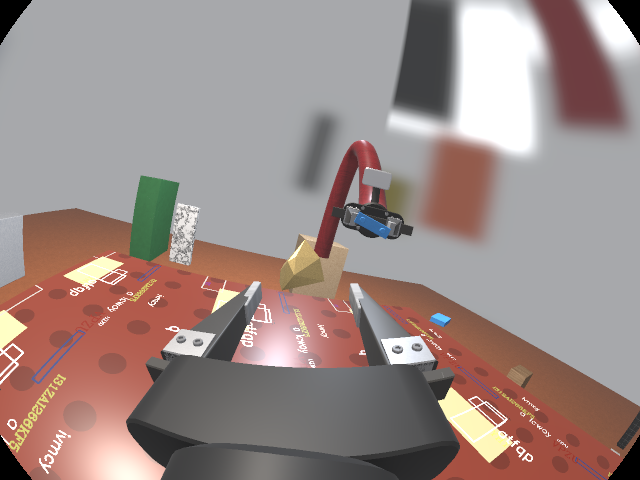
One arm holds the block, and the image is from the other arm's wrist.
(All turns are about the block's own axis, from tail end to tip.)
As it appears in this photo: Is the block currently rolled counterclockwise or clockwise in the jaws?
clockwise
